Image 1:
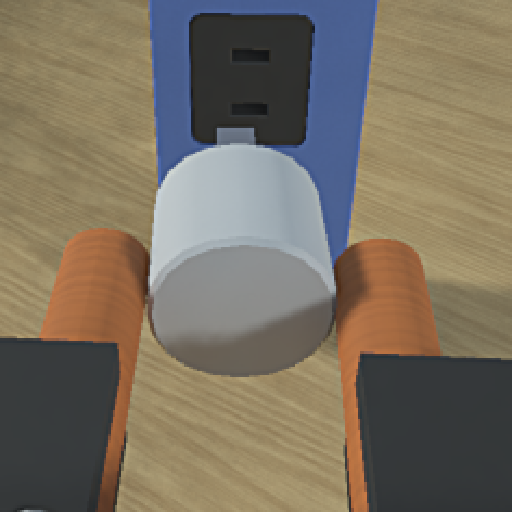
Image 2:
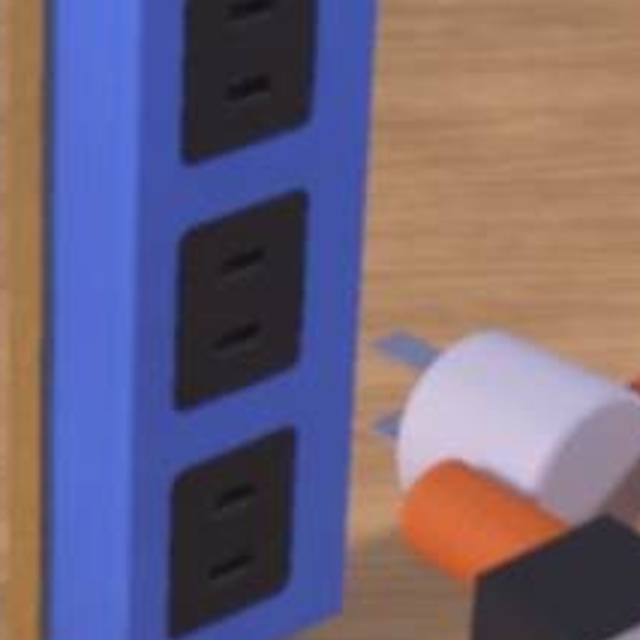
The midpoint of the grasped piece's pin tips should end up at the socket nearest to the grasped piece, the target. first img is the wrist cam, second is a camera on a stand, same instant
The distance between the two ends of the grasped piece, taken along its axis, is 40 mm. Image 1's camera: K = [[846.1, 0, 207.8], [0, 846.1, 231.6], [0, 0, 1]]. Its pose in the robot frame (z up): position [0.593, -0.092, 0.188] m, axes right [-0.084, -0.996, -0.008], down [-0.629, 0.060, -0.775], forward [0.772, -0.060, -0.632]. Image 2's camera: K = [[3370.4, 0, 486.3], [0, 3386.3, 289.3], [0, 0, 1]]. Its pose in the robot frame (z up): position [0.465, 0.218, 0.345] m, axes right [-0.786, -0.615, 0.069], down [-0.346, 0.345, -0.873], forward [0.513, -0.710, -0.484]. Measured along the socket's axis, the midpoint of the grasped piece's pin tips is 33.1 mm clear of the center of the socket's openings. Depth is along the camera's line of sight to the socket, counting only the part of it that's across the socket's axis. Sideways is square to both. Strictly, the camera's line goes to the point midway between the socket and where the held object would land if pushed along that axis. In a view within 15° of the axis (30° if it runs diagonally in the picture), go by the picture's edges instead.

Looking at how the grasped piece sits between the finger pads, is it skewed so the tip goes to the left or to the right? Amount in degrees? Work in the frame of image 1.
Left, 3°
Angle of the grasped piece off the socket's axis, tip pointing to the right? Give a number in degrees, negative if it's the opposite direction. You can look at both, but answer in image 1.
-3
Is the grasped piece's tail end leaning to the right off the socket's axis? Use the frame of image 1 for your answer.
Yes
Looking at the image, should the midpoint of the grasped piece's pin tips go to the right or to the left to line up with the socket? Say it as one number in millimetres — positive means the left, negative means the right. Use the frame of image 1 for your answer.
-2
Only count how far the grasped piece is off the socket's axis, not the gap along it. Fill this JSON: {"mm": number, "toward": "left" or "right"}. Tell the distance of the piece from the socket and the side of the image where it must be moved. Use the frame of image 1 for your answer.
{"mm": 2, "toward": "right"}
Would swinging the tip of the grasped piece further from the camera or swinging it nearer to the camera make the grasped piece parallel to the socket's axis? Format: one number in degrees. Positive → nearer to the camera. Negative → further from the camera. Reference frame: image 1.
3
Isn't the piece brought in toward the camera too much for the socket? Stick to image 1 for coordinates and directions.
Yes
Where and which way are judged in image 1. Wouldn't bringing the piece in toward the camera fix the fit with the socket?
No
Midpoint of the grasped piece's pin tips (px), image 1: (234, 162)
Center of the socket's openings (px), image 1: (249, 83)
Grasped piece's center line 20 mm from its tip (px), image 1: (237, 228)
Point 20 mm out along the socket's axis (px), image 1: (247, 135)
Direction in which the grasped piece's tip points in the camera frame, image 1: [0.00, -0.60, 0.80]
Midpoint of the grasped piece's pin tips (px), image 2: (382, 381)
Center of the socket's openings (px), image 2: (241, 301)
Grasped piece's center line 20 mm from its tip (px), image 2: (486, 432)
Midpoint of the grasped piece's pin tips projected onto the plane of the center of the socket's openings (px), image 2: (230, 289)
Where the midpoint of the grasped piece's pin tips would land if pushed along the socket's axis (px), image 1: (239, 71)
